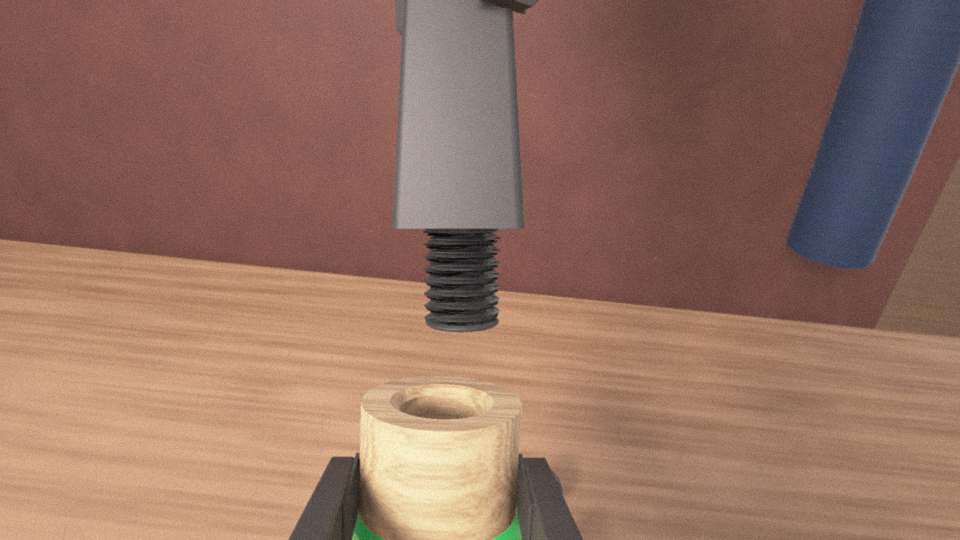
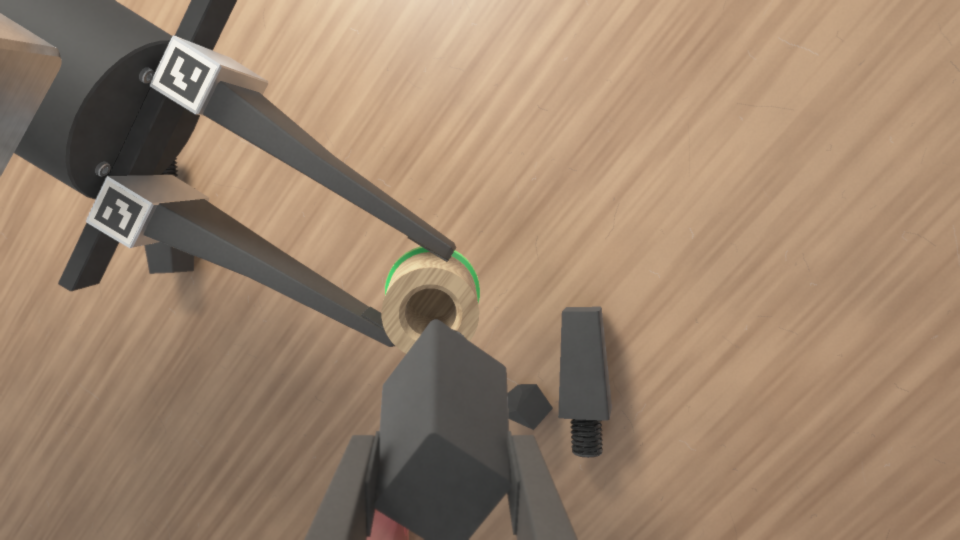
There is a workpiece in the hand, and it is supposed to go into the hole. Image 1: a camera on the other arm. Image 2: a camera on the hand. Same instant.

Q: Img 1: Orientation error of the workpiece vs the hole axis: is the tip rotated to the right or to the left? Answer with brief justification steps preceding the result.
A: Tip at (462, 323)
50 mm back along its center line: (461, 75)
If it were straight, that would be at (472, 77)
The difference has a component of 11.3 px to the left
At about 5.05 px/mm, that's 11.3 / 5.05 = 2.2 mm
Its back end leans asin(2.2 / 50) = 3° that way, so its tip points to the right
Answer: right
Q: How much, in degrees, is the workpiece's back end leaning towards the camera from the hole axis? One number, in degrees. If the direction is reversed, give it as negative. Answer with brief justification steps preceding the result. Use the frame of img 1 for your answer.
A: If it were straight, the workpiece would be seen about 78° from end-on
It's seen about 77° from end-on
Its back end leans 78 - 77 = 1° nearer to the camera, so its tip points further from the camera
Answer: 1
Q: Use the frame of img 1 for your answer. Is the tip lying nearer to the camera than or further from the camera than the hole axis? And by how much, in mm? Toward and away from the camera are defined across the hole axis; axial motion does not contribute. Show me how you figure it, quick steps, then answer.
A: Img 1: tip at (462, 323), hole at (442, 400)
Img 2: tip at (445, 351), hole at (430, 314)
Let g be the gap along the axis, d the offset away from img 1's camera, and s the offset to the right in img 1
s ≈ 3.4 mm
In img 1 it looks 15.7 mm out along the axis: 0.94 g + 0.33 d - 0.01 s = 15.7
In img 2 it looks 5.4 mm across the axis (right is positive): 0.89 d - 0.45 s = 5.4
Solving: g = 14.0 mm, d = 7.8 mm
Answer: further, 7.8 mm
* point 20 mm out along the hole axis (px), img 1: (446, 300)
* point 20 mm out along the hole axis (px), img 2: (428, 337)
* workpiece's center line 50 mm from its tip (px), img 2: (444, 432)
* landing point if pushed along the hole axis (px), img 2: (445, 334)
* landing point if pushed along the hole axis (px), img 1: (459, 388)
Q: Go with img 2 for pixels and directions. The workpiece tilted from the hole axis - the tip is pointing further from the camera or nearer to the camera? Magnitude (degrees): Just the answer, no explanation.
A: further, 3 degrees
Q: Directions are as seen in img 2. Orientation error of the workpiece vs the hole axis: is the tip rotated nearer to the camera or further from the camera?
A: further
